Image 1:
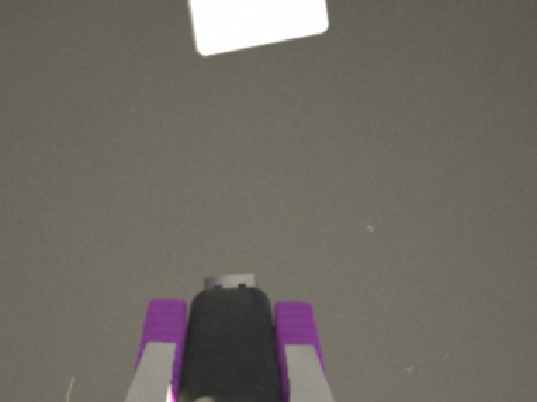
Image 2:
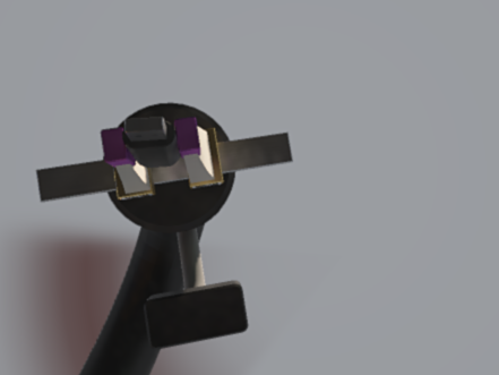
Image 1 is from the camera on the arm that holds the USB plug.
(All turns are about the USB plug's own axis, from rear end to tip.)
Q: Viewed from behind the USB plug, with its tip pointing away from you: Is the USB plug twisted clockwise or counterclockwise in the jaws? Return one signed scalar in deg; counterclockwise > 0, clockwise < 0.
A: 5

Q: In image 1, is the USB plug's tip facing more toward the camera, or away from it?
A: Away
